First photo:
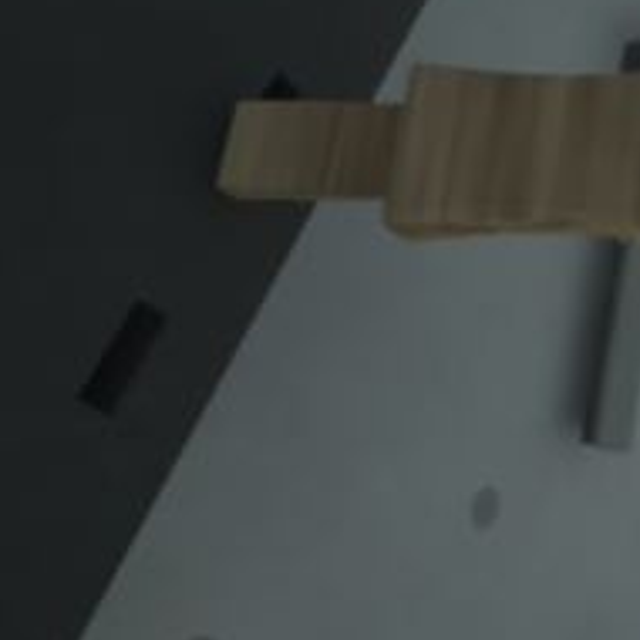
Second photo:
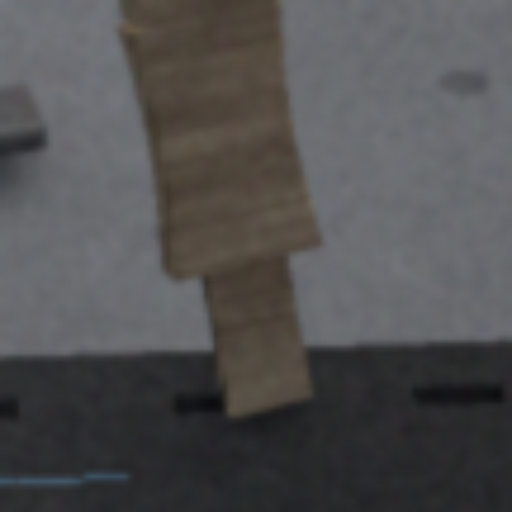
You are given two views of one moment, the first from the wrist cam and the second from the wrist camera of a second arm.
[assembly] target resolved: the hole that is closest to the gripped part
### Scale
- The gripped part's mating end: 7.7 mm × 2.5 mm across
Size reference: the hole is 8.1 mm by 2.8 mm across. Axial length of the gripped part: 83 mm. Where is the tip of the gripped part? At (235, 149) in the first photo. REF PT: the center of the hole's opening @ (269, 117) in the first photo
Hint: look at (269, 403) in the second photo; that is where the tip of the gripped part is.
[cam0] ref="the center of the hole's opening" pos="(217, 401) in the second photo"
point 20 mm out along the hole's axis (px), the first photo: (462, 102)
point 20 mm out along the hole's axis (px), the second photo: (215, 219)
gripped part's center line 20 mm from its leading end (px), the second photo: (231, 194)
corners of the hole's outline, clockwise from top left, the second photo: (173, 393), (260, 390), (262, 409), (174, 412)
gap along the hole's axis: 0.8 mm
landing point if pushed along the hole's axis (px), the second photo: (269, 410)
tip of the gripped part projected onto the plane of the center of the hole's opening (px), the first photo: (227, 149)
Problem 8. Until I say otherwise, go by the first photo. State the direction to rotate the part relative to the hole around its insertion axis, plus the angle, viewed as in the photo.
clockwise, 14°
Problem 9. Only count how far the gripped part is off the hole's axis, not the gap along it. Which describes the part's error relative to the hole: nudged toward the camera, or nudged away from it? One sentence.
It's nudged toward the camera.
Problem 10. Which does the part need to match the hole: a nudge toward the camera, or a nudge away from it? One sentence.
It needs a nudge away from the camera.
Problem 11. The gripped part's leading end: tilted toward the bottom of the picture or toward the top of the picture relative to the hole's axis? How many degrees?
5 degrees up
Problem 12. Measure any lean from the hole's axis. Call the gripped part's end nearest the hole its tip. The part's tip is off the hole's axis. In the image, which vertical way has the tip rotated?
Up
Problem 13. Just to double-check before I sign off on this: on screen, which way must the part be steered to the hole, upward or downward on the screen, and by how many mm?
Upward, 2.4 mm
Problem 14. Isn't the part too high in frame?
No
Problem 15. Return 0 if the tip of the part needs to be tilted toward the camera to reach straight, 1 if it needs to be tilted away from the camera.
1
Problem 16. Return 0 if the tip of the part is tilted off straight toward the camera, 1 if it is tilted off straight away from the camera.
0
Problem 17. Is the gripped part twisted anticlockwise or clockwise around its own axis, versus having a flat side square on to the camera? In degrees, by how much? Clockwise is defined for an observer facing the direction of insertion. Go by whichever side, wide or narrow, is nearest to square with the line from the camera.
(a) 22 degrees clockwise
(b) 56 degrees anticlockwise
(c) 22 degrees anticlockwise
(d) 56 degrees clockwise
a
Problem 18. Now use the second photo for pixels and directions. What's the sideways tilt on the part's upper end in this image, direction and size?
Left, 10°
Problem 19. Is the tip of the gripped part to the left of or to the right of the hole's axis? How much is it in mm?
4.7 mm right
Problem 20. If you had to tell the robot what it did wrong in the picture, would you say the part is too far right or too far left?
I'd say it's too far right.
